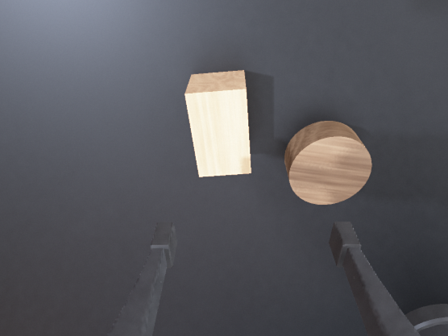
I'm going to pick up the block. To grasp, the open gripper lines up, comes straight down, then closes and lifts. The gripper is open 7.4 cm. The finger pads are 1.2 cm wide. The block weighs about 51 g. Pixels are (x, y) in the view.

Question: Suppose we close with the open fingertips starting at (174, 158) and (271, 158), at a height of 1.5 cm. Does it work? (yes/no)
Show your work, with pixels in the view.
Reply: Way in: clear.
The fingers overlap it by 2.4 cm from their tips.
Width at the pads: 3.6 cm
Once gripped, the pads press on it head-on.
Weight: about 51 g
Center of mass: (221, 124), 2.9 cm horizontally from the middle of where it's gripped
The pads can hold that.
Answer: yes
